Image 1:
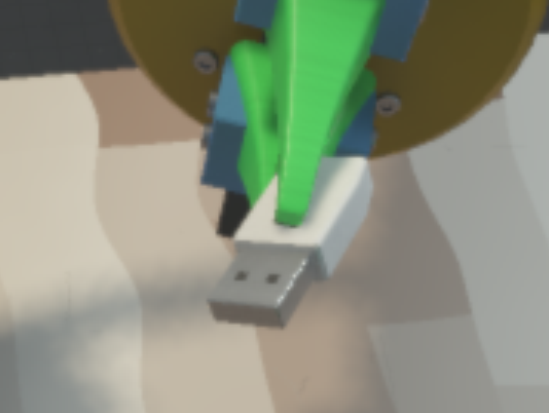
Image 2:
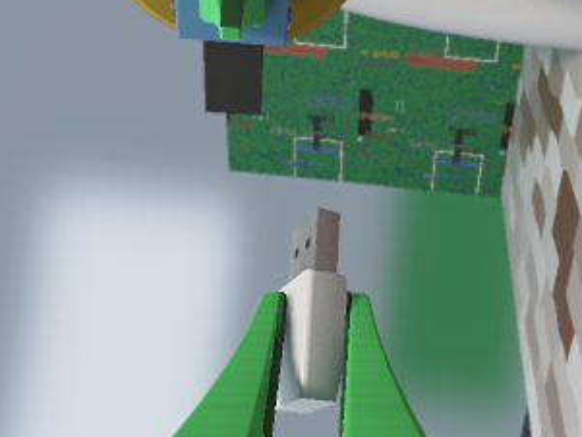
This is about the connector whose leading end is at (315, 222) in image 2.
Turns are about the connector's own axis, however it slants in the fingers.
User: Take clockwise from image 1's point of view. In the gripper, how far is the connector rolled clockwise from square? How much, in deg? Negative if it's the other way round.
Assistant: -29

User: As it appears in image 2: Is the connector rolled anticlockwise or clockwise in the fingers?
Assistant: Clockwise

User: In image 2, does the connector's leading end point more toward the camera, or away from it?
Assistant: Away
